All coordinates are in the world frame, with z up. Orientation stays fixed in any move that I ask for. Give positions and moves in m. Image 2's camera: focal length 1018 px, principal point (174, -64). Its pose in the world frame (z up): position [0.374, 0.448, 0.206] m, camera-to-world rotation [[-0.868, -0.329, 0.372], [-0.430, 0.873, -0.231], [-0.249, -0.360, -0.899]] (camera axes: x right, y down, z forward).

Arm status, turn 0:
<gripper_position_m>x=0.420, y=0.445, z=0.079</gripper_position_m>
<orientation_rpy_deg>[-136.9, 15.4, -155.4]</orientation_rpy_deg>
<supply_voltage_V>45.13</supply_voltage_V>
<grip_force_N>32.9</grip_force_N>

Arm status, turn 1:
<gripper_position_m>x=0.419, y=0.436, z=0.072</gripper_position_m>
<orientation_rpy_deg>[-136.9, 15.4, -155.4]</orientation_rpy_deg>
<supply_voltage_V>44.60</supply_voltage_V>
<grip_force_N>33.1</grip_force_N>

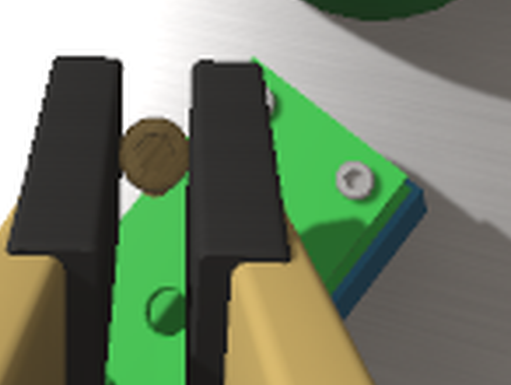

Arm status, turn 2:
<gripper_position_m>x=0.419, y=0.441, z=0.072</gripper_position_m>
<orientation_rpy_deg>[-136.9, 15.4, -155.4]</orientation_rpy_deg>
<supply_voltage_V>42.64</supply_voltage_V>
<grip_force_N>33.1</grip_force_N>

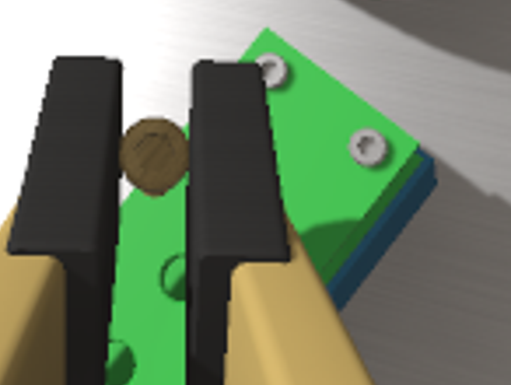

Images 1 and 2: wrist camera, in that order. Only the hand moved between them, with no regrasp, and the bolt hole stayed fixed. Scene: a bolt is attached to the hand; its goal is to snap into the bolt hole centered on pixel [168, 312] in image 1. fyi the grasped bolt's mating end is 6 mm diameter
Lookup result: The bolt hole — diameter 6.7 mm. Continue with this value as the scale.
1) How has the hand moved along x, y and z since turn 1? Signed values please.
x=0.000, y=0.005, z=0.000
